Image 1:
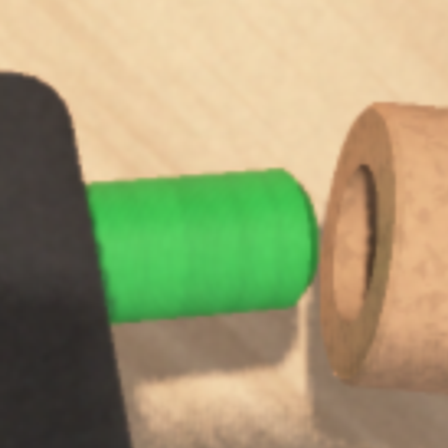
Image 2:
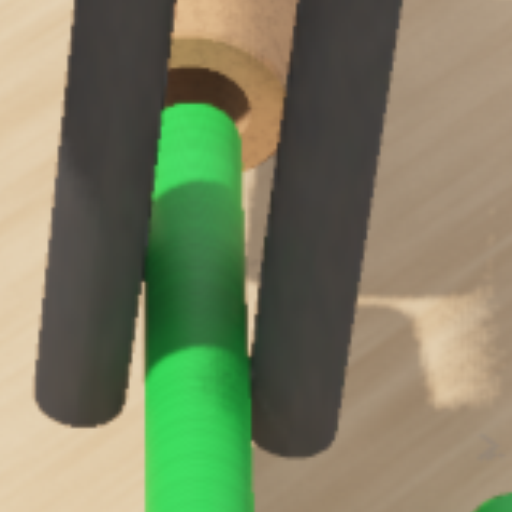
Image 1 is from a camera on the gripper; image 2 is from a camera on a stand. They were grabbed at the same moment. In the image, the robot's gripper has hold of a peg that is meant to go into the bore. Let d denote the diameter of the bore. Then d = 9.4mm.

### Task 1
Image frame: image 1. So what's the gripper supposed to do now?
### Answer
Swing the peg's rear end 8.9° up in the image and 8.9° away from the camera, pivoting on its tip. Move the peg 0.5 mm towards the camera. Then push it straight in.
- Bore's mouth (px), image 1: x=355, y=244
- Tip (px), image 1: x=298, y=237
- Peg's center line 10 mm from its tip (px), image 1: x=136, y=250
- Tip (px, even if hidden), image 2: x=192, y=139
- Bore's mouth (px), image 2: x=195, y=108
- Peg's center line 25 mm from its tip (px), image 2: x=195, y=305
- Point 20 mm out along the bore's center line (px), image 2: x=173, y=274
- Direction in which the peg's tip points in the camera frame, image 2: [0.06, -0.43, 0.90]
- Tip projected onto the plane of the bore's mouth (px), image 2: x=195, y=112
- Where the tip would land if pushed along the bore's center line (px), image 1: x=353, y=241
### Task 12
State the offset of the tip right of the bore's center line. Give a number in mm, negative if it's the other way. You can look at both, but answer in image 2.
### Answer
0.1
